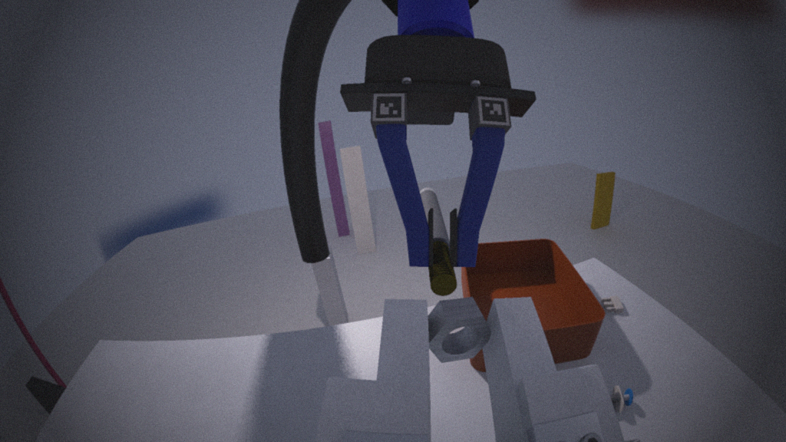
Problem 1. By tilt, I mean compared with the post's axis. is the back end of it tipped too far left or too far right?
right

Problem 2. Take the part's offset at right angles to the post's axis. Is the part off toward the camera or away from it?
toward

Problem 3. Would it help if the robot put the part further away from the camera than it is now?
Yes

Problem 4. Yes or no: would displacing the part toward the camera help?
No

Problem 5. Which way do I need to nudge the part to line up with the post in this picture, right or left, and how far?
Left, 1 mm

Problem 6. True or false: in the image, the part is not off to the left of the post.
True
